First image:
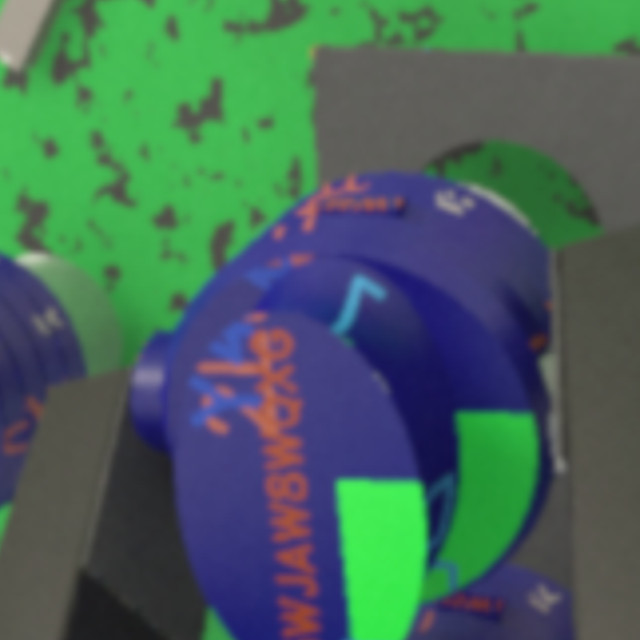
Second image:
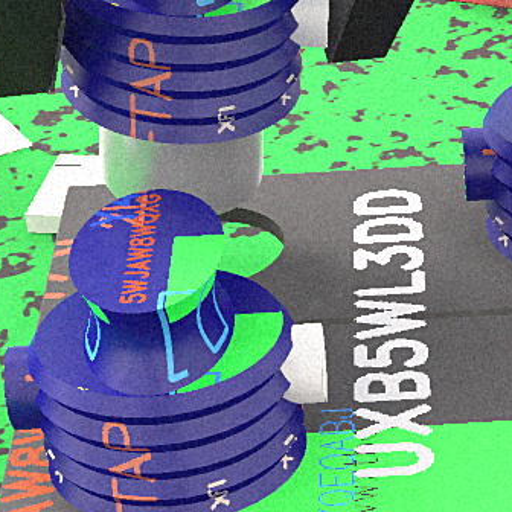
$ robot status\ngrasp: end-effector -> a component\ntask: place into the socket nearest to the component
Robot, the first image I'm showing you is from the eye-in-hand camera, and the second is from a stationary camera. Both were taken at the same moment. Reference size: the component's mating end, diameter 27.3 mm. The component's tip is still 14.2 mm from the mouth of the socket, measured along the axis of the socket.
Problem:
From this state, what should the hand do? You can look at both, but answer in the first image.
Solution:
Tilt the component's rear end 7 degrees left and 5 degrees up in the image, pivoting on its leading end. Shift the component 1.5 mm right and 1.0 mm up in the image. Then guide it straight in.
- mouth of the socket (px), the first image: (498, 250)
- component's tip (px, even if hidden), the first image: (447, 286)
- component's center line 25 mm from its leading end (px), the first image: (390, 371)
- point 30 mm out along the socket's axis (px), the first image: (408, 316)
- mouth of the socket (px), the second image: (201, 246)
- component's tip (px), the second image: (181, 176)
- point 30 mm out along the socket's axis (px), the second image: (179, 87)
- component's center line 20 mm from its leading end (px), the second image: (181, 72)
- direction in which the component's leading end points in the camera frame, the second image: [-0.10, 0.74, 0.66]
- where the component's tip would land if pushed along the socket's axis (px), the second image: (192, 249)
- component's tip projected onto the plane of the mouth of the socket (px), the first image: (486, 257)
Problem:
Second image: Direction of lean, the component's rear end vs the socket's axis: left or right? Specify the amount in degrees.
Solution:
7 degrees right
